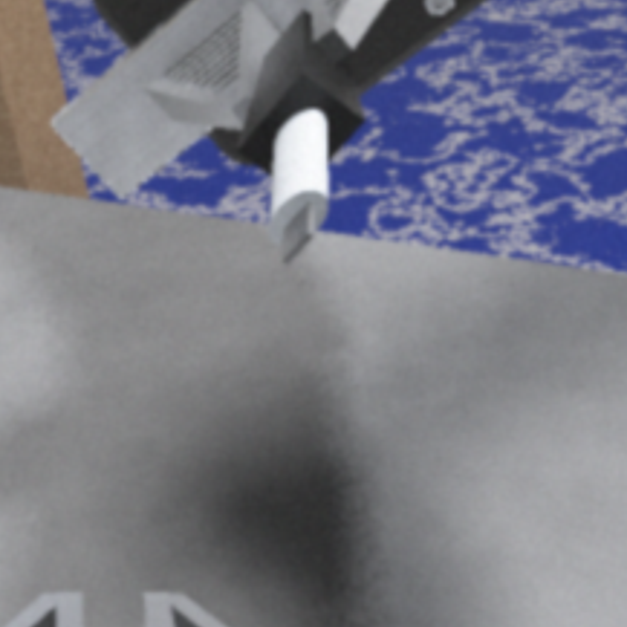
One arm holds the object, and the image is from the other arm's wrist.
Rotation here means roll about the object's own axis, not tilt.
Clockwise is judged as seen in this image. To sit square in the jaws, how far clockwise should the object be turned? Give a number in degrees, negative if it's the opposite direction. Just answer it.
12
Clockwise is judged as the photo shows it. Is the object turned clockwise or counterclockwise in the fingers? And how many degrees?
Counterclockwise, 12°
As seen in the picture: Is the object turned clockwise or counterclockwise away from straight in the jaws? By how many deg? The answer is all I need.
Counterclockwise, 12°
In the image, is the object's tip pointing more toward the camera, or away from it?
Toward
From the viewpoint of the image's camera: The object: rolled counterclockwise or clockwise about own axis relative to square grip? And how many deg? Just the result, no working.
Counterclockwise, 12°
